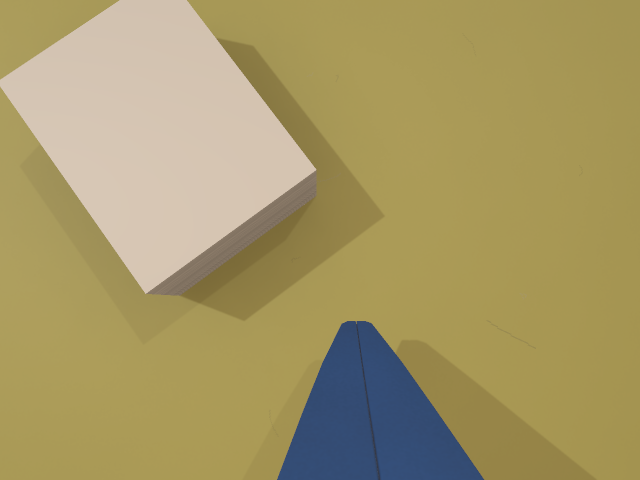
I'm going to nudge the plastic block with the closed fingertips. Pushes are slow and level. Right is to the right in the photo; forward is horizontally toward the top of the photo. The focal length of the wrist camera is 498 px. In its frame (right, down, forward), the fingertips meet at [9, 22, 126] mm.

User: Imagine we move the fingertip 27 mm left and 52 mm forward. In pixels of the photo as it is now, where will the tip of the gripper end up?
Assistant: [253, 130]

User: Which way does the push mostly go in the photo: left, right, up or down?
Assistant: up

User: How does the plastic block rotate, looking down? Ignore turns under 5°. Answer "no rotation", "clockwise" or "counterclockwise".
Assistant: counterclockwise
